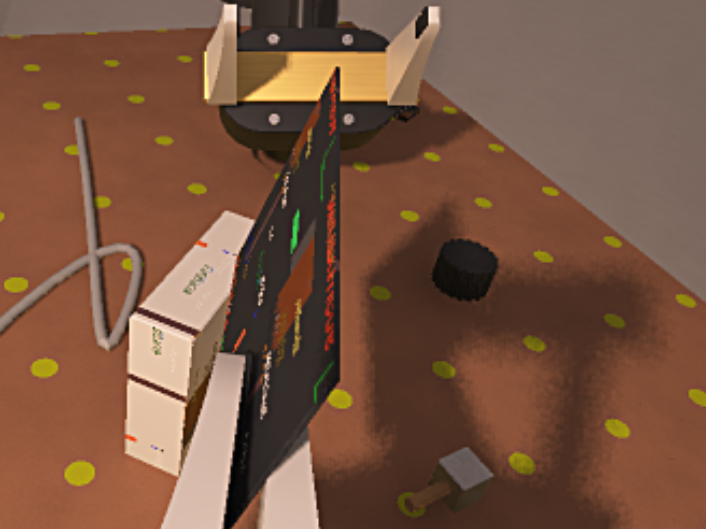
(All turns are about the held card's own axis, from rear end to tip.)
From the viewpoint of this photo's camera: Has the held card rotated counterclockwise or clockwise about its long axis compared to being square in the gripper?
clockwise
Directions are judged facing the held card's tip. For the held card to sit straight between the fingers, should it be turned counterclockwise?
no
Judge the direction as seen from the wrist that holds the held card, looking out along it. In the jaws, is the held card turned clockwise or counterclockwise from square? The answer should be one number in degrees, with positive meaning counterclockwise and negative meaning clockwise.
-16.9
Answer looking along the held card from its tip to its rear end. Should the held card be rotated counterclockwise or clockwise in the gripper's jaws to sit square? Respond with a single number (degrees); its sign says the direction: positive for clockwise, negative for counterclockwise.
+16.9
